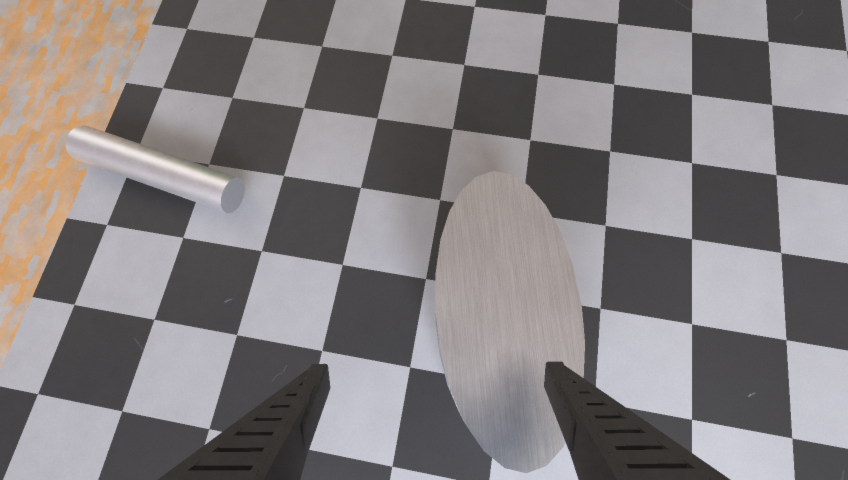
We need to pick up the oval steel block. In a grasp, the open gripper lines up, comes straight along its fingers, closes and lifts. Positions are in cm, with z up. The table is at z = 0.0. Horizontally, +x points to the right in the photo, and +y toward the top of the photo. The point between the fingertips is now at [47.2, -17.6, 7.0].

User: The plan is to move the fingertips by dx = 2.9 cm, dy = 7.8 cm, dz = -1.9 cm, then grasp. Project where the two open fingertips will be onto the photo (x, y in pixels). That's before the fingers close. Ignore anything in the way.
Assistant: [428, 165] and [591, 162]

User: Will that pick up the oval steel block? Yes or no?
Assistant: No

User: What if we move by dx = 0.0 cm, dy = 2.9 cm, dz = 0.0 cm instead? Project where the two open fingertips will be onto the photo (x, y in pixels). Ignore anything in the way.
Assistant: [334, 278] and [535, 275]

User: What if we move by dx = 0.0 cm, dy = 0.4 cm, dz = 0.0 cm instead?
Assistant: [330, 363] and [543, 361]

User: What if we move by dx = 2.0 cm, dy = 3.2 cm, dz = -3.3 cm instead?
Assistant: [406, 289] and [569, 287]

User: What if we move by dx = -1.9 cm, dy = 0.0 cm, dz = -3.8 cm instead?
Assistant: [304, 374] and [470, 373]

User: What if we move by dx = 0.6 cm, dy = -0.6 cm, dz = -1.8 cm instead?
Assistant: [360, 393] and [552, 391]

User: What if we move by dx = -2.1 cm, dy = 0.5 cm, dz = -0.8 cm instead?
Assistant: [271, 360] and [469, 358]
